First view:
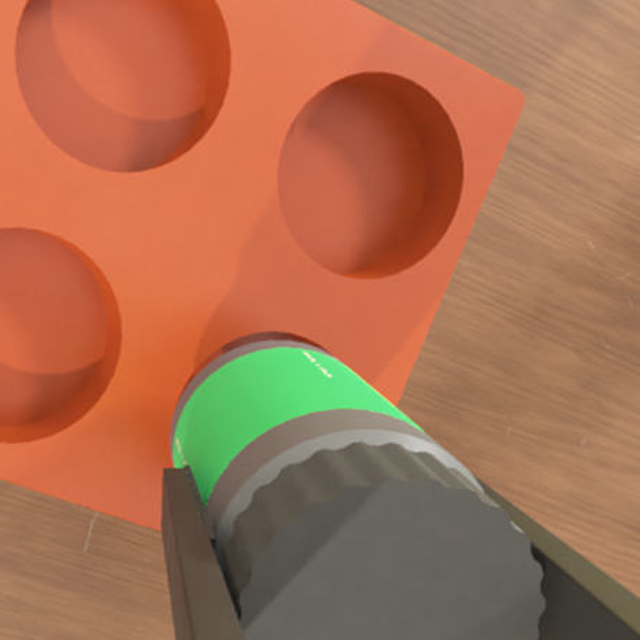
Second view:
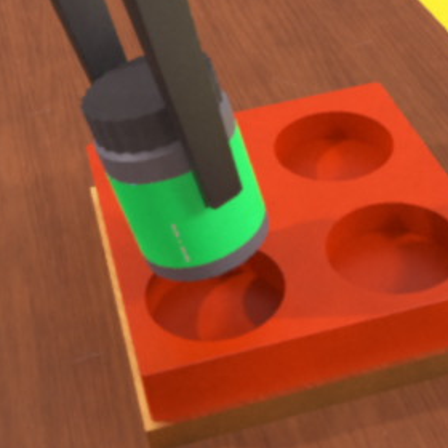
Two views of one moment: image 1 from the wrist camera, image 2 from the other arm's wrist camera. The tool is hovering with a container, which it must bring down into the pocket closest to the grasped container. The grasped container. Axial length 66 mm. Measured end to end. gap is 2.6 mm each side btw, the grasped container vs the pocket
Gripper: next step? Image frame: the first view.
Swing the container's tail end 10 degrees right and 7 degrees up in the image, pivoting on its leading end. Move the container 7.3 mm right and 4.3 mm down in the image. Then slide it straight in.
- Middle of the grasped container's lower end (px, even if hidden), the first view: [268, 433]
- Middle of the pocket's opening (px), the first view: [267, 431]
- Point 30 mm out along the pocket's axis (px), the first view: [328, 469]
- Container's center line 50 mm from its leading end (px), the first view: [348, 555]
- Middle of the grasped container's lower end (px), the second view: [208, 241]
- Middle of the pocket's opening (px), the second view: [214, 289]
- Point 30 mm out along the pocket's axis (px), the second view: [206, 226]
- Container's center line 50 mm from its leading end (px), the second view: [162, 125]
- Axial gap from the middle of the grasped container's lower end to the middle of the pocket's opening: 15.8 mm
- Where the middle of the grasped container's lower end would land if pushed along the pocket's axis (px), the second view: [212, 273]
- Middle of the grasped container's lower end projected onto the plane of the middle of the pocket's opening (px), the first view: [240, 416]
